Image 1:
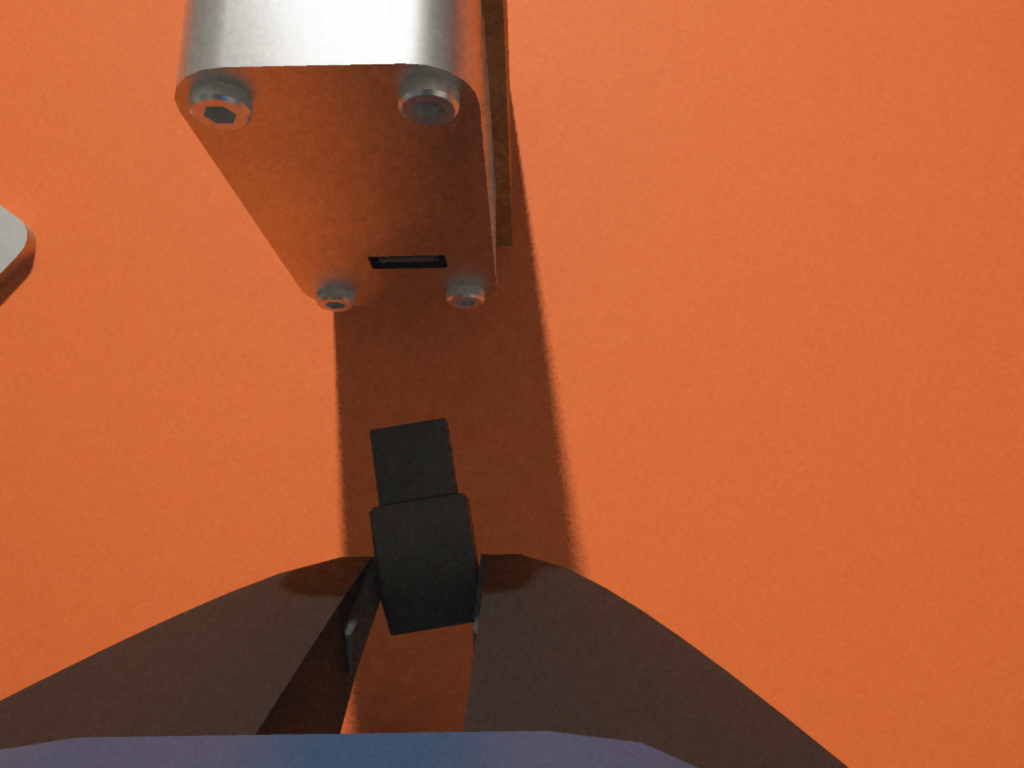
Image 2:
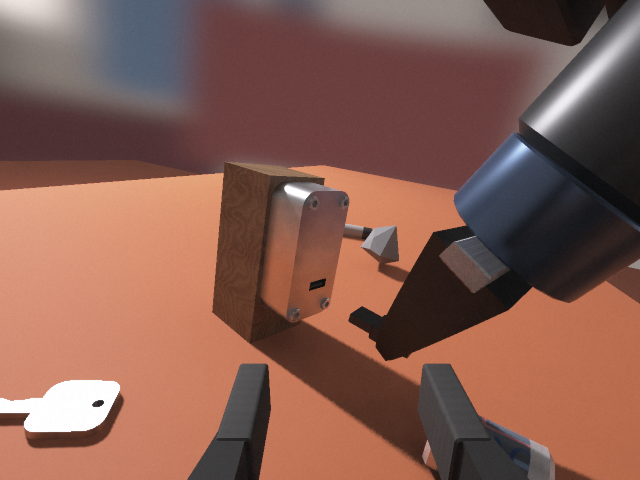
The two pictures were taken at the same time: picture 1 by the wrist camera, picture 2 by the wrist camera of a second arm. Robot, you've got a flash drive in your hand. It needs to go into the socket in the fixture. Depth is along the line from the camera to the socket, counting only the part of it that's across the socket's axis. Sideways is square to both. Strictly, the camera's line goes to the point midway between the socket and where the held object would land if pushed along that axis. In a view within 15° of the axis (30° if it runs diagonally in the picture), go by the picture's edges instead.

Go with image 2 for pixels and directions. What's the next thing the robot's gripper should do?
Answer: Swing the flash drive's tail end 10° toward the viewer, pivoting on its tip. Shift the flash drive 3.7 mm toward the top of the picture and 2.2 mm toward the viewer. Then slide it straight in.
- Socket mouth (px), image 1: [408, 262]
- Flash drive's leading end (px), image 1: [409, 425]
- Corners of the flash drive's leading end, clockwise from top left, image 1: [368, 429], [445, 417], [447, 421], [373, 433]
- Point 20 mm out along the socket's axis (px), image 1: [405, 381]
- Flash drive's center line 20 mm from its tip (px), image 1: [426, 553]
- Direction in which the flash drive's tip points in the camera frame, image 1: [-0.16, -0.97, 0.20]
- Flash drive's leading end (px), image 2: [355, 313]
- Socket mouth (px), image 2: [317, 284]
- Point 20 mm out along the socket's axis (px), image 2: [347, 300]
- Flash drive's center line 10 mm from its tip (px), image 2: [373, 323]
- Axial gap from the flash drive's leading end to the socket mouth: 26.0 mm
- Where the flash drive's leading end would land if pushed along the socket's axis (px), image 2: [316, 291]
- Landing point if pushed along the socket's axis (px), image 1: [412, 272]
